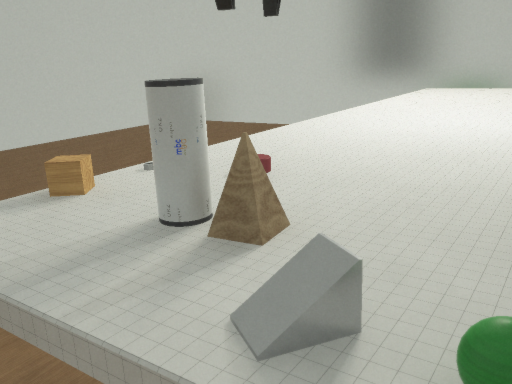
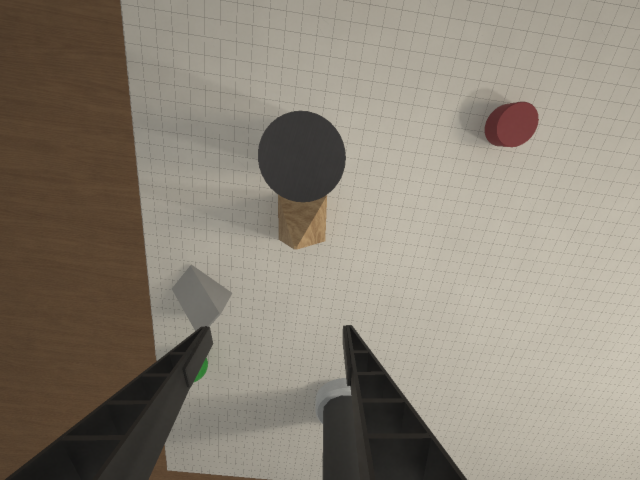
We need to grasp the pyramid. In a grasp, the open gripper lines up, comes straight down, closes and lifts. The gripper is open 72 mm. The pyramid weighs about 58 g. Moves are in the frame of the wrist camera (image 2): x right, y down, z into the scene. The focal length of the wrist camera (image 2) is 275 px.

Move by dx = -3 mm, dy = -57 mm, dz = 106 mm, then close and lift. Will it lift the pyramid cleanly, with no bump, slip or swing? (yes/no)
yes
